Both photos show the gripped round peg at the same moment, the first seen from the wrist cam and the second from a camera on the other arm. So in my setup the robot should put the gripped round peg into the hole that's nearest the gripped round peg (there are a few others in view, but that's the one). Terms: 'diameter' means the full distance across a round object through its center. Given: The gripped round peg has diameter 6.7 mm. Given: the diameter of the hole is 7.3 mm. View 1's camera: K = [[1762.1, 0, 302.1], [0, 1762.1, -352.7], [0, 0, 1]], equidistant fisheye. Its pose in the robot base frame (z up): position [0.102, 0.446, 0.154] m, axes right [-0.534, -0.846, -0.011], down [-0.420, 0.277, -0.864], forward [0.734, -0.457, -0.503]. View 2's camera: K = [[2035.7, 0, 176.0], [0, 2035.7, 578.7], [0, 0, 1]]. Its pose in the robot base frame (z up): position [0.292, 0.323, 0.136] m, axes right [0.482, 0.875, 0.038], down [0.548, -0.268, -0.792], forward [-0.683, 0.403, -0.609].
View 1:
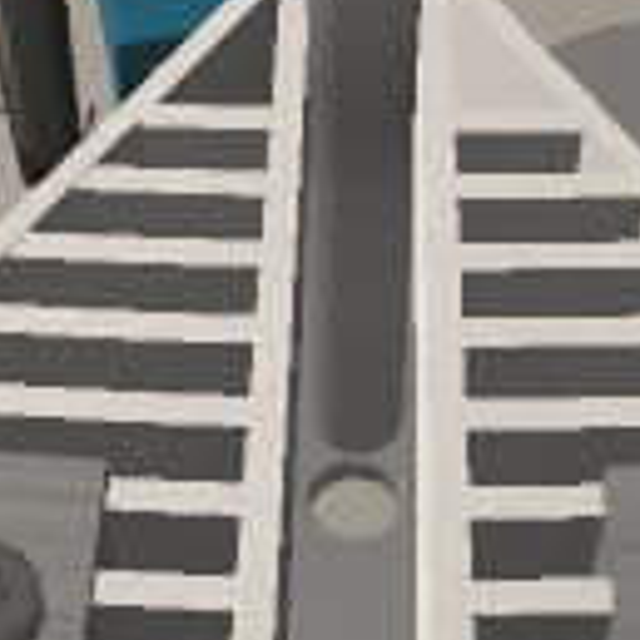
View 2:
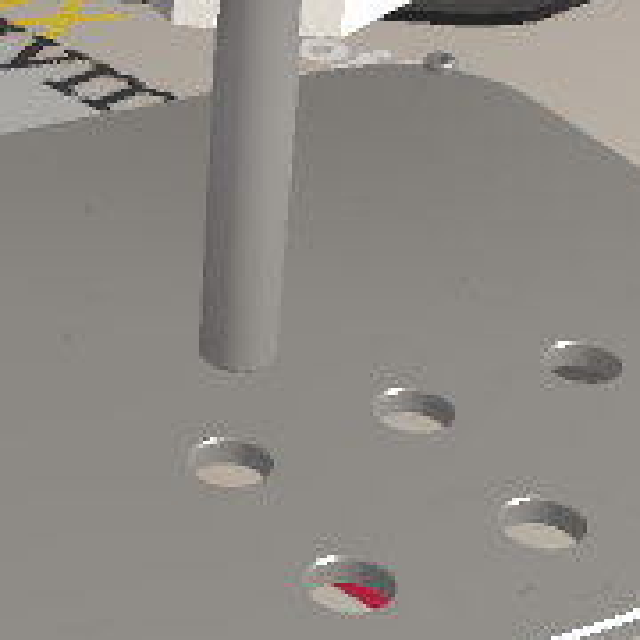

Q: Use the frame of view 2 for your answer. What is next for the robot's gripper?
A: It's lined up and straight, so slide it straight in.
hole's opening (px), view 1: [355, 498]
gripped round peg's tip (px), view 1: [357, 419]
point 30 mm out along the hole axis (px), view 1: [360, 259]
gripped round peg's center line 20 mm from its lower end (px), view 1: [360, 248]
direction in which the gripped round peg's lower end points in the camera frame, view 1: [0.01, 0.86, 0.50]
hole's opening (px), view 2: [230, 461]
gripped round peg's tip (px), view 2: [237, 353]
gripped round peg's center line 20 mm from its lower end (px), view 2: [251, 138]
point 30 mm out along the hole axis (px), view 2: [250, 152]
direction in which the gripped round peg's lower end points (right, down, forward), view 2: [-0.04, 0.79, 0.61]
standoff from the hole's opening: 1.1 cm
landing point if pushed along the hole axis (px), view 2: [230, 461]
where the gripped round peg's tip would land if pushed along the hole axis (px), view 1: [355, 498]
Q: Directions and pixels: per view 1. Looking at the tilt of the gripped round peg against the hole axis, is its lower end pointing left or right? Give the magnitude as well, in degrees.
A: 0°
